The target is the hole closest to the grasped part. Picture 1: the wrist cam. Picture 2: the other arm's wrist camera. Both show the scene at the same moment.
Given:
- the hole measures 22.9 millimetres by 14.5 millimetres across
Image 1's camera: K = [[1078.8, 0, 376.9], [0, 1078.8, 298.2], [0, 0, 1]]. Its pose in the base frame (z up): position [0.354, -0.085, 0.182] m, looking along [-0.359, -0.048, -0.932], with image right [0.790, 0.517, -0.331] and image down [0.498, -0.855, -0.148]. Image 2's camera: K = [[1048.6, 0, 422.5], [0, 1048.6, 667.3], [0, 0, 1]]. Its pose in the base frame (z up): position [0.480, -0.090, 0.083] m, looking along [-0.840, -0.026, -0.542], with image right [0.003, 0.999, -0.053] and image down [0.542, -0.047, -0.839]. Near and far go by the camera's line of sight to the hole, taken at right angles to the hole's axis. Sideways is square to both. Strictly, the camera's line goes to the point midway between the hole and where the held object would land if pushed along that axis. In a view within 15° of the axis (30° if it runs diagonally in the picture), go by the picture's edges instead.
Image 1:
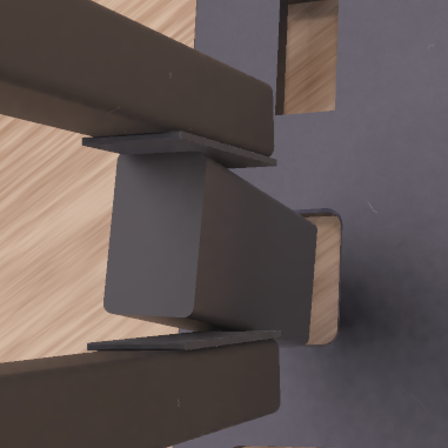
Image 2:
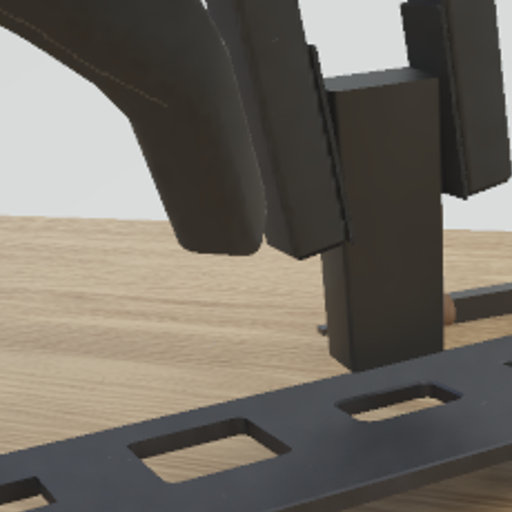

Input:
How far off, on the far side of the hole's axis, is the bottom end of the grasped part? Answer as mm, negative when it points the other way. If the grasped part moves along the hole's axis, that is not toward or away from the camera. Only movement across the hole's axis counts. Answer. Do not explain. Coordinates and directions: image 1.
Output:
-2

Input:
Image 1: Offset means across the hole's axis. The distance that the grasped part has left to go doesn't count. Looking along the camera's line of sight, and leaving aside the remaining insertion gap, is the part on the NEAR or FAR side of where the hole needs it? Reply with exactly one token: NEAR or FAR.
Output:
NEAR

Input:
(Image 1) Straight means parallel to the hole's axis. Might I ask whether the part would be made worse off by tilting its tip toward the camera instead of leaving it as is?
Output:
No

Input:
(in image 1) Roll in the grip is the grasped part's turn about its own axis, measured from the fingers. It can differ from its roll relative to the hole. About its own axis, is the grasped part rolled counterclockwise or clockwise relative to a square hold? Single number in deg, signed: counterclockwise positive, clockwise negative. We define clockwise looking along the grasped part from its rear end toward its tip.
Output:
-4

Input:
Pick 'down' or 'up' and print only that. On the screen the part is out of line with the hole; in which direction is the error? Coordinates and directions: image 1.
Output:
down

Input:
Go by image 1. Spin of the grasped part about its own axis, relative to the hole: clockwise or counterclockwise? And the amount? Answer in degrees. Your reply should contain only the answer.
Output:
3° clockwise

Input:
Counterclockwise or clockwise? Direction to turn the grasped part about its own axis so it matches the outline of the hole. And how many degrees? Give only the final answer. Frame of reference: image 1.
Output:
3° counterclockwise

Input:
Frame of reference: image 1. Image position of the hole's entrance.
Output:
(298,277)

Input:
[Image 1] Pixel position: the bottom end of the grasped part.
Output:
(278,282)

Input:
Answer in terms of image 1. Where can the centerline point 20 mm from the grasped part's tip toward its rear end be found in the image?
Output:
(234,264)

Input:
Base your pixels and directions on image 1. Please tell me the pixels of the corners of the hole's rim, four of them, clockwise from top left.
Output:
(262,214), (340,210), (335,343), (257,344)

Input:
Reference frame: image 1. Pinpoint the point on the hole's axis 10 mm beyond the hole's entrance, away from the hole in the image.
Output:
(273,267)

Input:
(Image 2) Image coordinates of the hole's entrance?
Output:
(398,399)

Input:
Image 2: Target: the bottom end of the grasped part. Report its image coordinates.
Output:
(386,351)

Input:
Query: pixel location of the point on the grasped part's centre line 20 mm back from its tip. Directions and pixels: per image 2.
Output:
(381,244)

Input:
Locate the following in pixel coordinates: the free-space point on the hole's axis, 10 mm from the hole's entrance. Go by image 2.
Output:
(395,349)

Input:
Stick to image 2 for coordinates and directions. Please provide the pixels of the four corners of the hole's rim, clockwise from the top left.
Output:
(331,402), (428,379), (466,396), (366,422)

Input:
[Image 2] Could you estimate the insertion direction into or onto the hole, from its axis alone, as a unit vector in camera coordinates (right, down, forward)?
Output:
[0.05, 0.84, 0.54]

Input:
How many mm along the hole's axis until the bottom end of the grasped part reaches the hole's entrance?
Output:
10 mm

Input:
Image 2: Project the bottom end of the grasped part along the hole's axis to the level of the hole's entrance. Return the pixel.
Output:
(390,403)

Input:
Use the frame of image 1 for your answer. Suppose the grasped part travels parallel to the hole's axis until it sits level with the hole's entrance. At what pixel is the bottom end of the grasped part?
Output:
(303,292)

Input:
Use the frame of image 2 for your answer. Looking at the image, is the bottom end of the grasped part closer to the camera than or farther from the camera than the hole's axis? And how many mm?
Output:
2 mm closer
